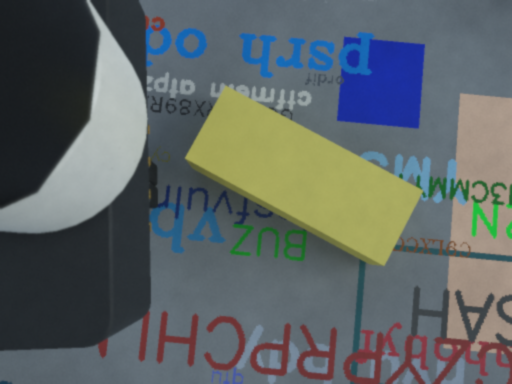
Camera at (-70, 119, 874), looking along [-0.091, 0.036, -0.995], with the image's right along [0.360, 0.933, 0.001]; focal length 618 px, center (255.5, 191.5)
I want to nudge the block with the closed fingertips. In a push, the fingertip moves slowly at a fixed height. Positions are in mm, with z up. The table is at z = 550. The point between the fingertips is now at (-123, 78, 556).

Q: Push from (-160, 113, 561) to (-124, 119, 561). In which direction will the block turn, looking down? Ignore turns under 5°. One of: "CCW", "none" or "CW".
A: CCW
